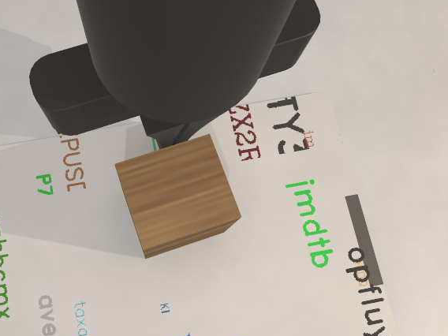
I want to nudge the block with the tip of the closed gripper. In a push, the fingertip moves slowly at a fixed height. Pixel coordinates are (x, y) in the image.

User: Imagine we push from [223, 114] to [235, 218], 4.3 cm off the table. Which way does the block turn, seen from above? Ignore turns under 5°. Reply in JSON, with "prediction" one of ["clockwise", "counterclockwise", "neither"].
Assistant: {"prediction": "clockwise"}
